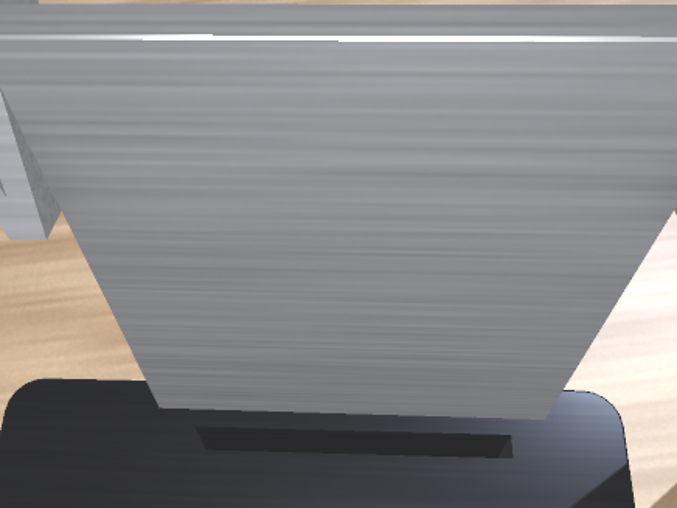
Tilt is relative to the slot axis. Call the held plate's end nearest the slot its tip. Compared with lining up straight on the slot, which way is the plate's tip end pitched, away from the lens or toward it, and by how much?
Toward the lens, 2°
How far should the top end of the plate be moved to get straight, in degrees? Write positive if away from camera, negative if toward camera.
-2°
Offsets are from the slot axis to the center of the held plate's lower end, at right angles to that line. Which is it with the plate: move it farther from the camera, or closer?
Move it farther from the camera, 2.1 mm.
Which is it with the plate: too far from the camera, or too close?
Too close to the camera, 2.1 mm.
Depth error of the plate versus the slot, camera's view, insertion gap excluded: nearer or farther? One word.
nearer
